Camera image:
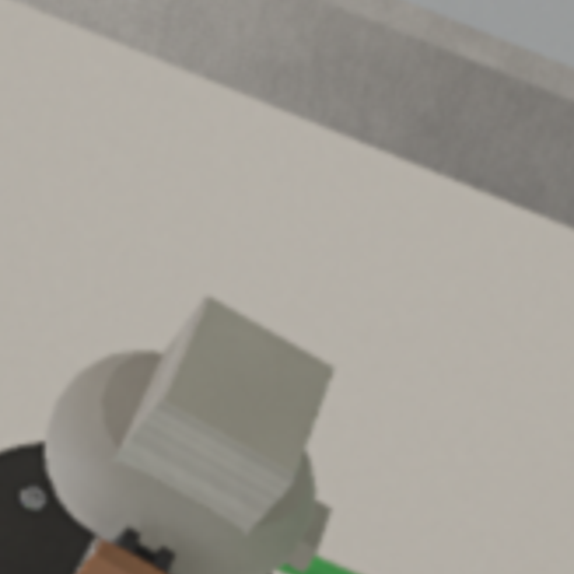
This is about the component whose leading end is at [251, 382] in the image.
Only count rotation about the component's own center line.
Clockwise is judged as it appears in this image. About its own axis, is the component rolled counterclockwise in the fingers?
yes
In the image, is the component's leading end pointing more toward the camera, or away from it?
toward
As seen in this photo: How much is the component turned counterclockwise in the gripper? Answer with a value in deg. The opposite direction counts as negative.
3.7
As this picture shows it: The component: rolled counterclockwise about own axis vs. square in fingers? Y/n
yes
